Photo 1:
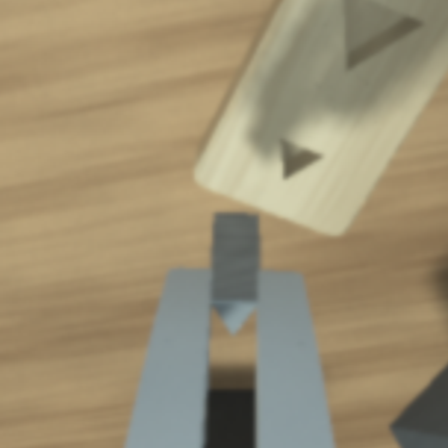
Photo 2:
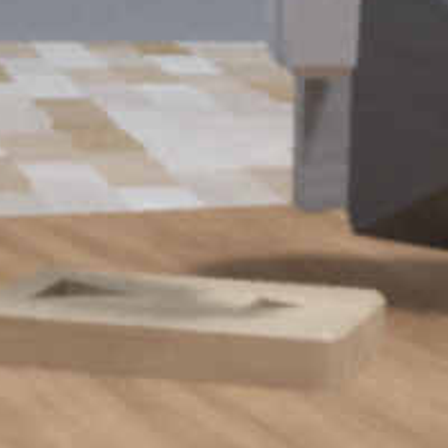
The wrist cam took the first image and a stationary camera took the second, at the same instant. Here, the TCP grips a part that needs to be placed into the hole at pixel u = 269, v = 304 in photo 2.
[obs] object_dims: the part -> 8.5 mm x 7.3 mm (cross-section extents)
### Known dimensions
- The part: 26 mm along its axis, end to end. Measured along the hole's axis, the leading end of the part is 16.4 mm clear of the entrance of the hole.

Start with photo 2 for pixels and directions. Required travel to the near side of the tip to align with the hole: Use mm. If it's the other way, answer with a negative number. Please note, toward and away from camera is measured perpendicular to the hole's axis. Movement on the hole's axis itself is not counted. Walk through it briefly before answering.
Photo 2: tip at [313, 209], hole at [269, 304]
Photo 1: tip at [236, 222], hole at [296, 158]
Let g be the gap along the axis, d the offset away from photo 2's camera, and s the offset to the right in photo 2
s ≈ 6.0 mm
In photo 2 it looks 13.9 mm out along the axis: 0.98 g + 0.2 d = 13.9
In photo 1 it looks -12.3 mm across the axis (right is positive): 0.95 d - 0.31 s = -12.3
Solving: g = 16.4 mm, d = -11.0 mm
Answer: -11.0
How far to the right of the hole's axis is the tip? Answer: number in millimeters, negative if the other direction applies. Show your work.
Tip at [313, 209], hole at [269, 304]
Gap along the axis ≈ 16.4 mm
Pushed straight in, it lands at [309, 320]
Its miss has a component of 40.5 px right
Scale that way ≈ 6.81 px/mm
Offset = 40.5 / 6.81 = 5.9 mm
Answer: +5.9
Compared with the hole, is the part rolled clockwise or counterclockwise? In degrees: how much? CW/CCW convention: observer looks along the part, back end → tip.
counterclockwise, 23°
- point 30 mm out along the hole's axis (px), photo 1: [307, 250]
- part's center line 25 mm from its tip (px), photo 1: [234, 310]
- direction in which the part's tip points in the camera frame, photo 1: [0.04, -0.49, 0.87]
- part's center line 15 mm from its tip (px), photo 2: [315, 104]
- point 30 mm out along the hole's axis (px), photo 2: [275, 104]
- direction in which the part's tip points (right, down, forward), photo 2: [0.00, 0.96, 0.28]
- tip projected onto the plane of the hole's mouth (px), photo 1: [235, 174]
